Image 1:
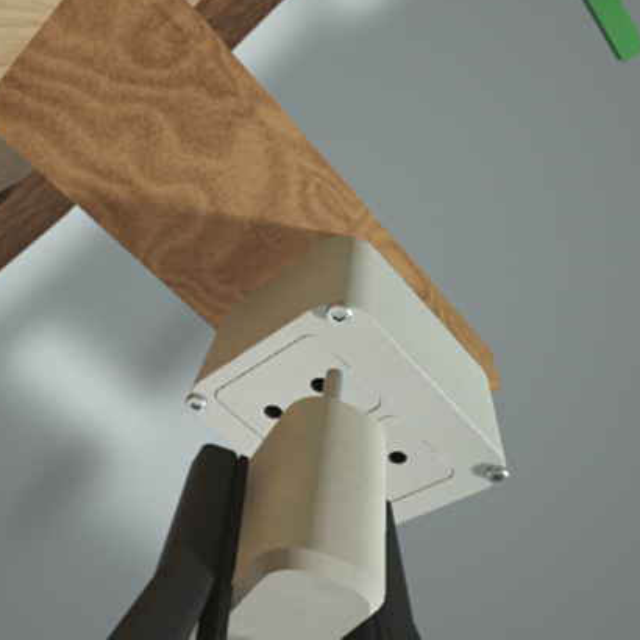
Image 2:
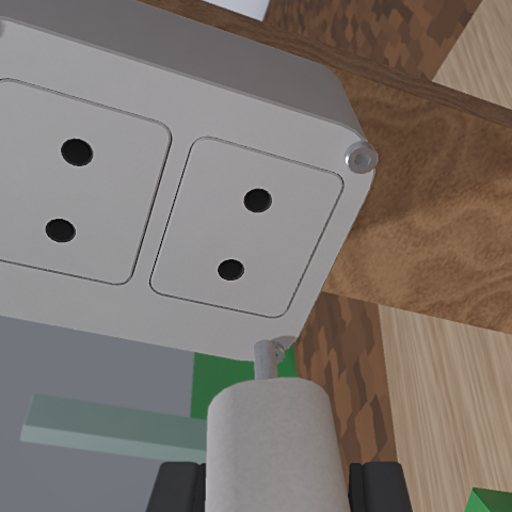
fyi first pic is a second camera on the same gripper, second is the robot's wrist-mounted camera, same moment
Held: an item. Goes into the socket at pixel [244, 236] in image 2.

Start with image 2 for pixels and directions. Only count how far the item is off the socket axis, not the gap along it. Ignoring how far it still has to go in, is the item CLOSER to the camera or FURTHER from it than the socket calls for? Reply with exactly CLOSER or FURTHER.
FURTHER

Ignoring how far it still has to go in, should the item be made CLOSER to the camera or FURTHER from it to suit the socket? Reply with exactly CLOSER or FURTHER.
CLOSER

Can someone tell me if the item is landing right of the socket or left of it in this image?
It's landing right of it.

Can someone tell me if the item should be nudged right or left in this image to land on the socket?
It should be nudged left.

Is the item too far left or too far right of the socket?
right

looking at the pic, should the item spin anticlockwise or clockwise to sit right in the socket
clockwise

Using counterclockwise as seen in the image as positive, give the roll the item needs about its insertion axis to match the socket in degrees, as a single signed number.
-21
